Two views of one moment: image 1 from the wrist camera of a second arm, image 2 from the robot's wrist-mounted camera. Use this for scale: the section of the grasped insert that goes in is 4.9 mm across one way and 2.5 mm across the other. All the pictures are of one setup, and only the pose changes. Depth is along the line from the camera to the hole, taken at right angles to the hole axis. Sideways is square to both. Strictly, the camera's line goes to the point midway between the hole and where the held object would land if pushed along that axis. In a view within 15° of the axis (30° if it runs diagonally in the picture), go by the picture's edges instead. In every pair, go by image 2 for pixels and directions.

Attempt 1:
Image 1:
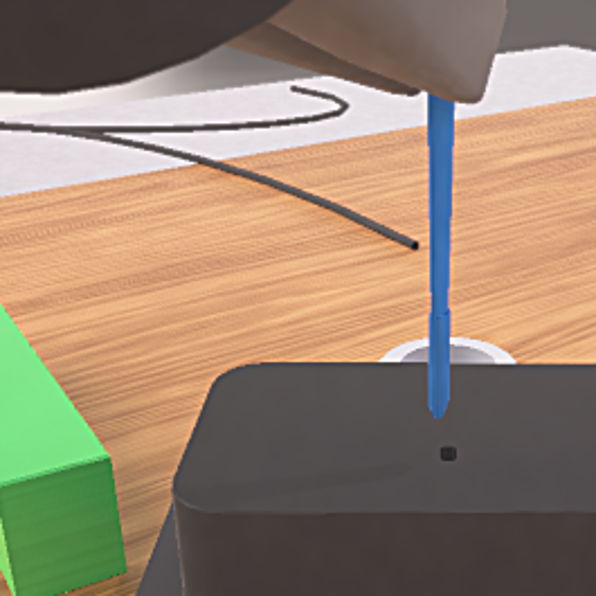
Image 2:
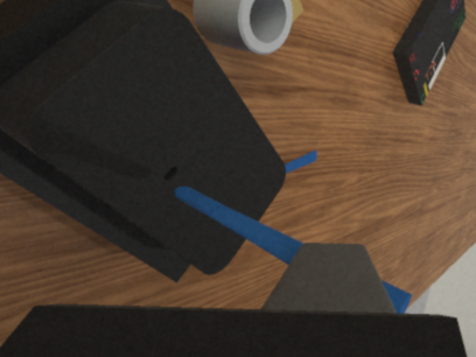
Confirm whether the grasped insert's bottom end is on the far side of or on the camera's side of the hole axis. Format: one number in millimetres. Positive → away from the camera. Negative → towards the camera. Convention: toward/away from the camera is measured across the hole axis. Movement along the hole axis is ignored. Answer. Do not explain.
-2.3

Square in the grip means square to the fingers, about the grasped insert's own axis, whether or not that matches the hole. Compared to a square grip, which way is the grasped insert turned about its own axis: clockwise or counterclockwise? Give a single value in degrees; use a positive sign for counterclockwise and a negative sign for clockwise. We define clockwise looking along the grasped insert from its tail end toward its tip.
+2.7

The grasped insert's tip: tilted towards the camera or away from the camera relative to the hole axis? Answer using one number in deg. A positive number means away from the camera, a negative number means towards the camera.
-0.2

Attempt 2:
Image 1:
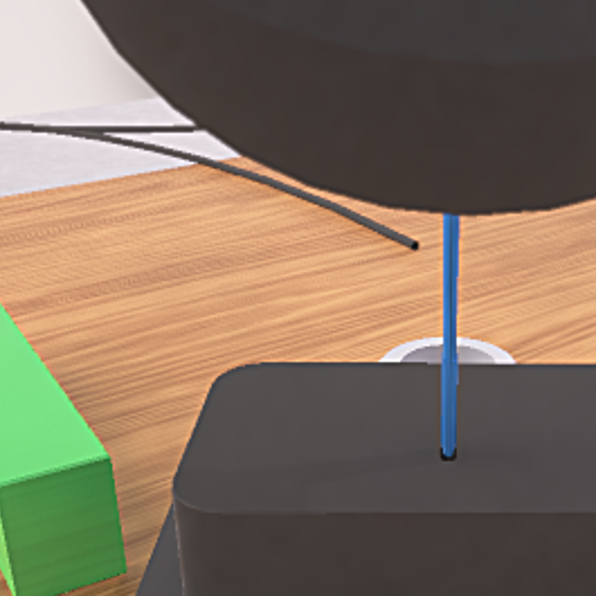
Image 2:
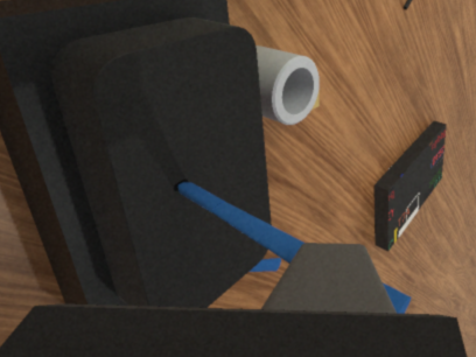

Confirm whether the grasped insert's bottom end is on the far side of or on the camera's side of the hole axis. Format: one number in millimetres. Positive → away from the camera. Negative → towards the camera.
0.0

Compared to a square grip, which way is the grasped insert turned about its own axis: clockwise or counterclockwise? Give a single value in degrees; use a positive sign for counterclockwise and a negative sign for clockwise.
0.0

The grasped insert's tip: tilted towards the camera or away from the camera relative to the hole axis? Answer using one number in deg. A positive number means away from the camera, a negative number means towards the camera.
0.0

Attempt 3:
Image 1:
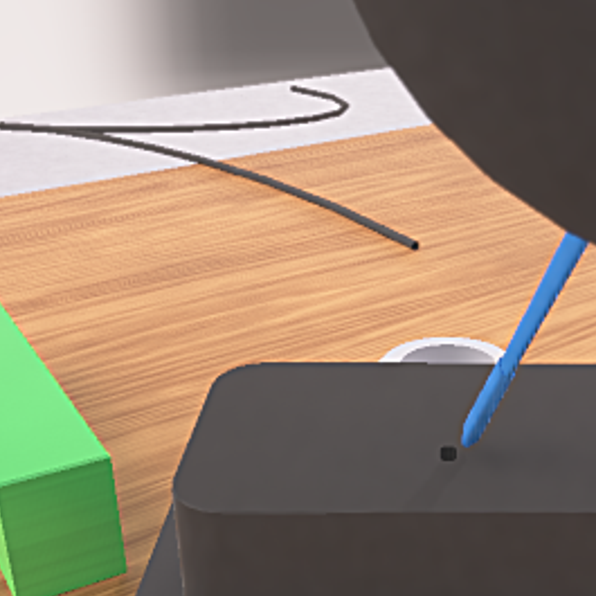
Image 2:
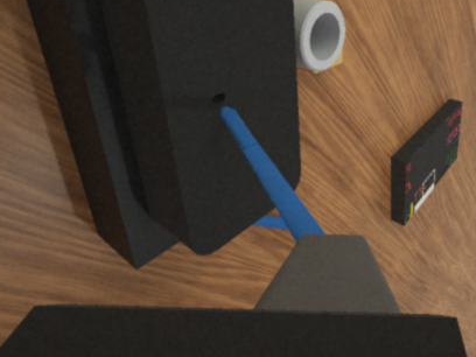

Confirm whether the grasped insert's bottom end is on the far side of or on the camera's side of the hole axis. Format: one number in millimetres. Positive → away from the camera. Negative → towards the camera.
+1.9

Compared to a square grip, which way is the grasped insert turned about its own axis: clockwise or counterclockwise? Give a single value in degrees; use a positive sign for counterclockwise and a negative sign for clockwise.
+2.4

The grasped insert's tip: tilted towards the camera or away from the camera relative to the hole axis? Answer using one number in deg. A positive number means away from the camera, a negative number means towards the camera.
+0.2

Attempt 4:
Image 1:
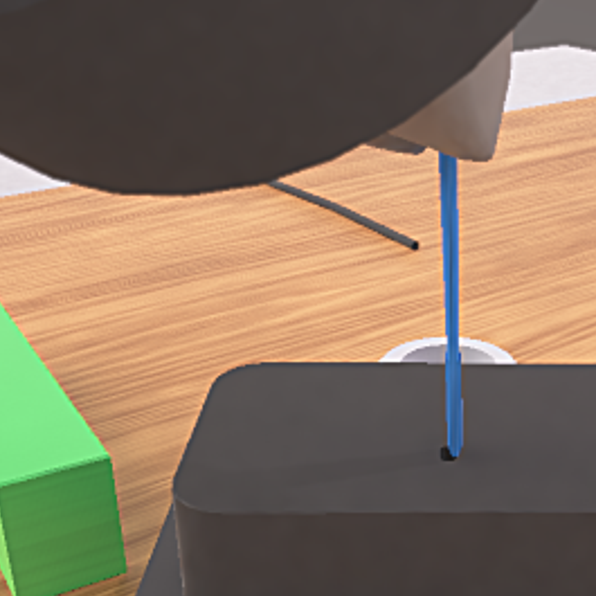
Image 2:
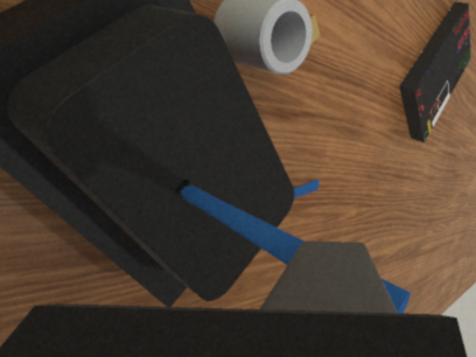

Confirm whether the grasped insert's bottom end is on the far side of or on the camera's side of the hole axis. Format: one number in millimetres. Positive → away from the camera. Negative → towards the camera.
+1.1

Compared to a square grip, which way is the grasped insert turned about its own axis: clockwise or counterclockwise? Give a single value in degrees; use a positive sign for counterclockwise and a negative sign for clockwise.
+20.4

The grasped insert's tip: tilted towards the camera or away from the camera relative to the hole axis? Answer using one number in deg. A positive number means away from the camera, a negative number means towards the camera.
+1.9

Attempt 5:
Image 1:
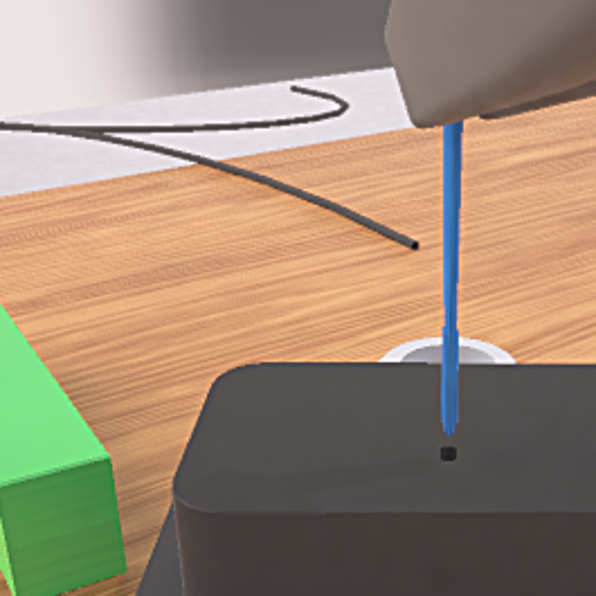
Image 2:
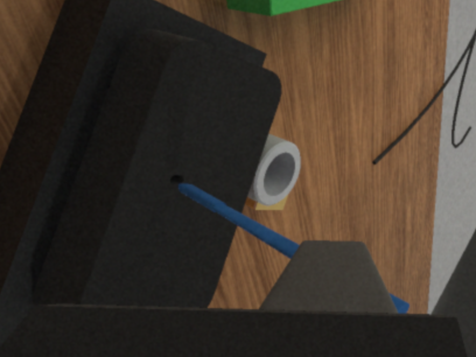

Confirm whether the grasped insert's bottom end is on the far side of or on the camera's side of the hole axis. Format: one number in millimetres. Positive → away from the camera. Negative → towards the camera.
-2.4

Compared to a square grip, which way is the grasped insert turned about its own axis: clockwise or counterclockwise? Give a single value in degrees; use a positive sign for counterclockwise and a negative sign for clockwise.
-28.7

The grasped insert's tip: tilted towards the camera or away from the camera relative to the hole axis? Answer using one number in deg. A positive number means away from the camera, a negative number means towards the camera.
0.0
